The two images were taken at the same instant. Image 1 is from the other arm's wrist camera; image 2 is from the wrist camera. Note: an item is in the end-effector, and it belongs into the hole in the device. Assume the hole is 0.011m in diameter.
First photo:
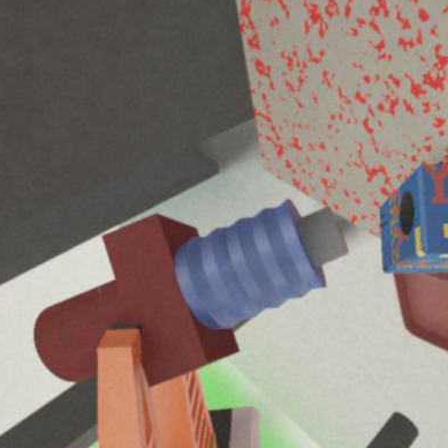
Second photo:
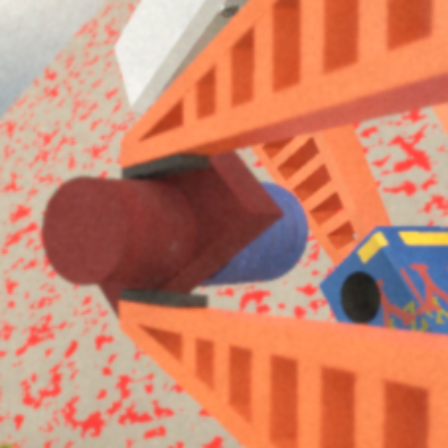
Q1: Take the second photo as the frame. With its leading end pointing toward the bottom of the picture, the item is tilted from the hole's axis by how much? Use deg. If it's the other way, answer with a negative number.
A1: -1
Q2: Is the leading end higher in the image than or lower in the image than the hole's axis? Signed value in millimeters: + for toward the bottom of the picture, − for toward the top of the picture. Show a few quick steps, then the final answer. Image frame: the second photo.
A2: Leading end at (275, 232), hole at (359, 297)
Gap along the axis ≈ 18.7 mm
Pushed straight in, it lands at (355, 233)
Its miss has a component of 64.5 px toward the top of the picture
Scale that way ≈ 4.86 px/mm
Offset = 64.5 / 4.86 = 13.3 mm
Answer: -13.3
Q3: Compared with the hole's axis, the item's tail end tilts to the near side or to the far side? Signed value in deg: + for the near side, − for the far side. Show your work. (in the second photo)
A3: If it were straight, the item would be seen about 53° from end-on
It's seen about 27° from end-on
Its tail end leans 53 - 27 = 26° to the near side, so its leading end points to the far side
Answer: 26
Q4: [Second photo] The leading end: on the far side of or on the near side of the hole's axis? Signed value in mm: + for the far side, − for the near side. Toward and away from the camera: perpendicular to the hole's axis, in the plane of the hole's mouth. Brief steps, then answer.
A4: The second photo: leading end at (275, 232), hole at (359, 297)
The first photo: leading end at (339, 229), hole at (406, 213)
Let g be the gap along the axis, d the offset away from the second photo's camera, and s the offset downward in the second photo
s ≈ -13.3 mm
In the second photo it looks 14.3 mm out along the axis: 0.74 g + 0.67 d + 0.04 s = 14.3
In the first photo it looks 13.5 mm out along the axis: 0.95 g - 0.12 d + 0.3 s = 13.5
Solving: g = 18.6 mm, d = 1.6 mm
Answer: 1.6
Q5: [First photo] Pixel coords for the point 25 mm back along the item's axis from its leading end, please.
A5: (224, 277)
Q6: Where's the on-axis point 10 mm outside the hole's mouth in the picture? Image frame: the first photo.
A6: (366, 212)
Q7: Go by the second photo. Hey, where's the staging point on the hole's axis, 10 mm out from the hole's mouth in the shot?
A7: (317, 298)
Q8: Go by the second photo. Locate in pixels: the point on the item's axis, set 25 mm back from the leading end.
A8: (206, 231)
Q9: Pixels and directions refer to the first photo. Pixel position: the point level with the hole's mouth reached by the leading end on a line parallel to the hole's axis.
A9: (425, 230)
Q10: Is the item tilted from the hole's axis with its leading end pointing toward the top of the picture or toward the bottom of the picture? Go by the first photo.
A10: up
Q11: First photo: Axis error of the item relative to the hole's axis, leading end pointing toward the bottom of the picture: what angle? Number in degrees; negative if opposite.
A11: -24
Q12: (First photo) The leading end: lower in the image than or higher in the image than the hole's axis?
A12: lower
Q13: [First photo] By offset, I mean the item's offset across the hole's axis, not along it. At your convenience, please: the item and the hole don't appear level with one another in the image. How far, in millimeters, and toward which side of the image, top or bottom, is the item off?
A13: Toward the bottom, 3.9 mm
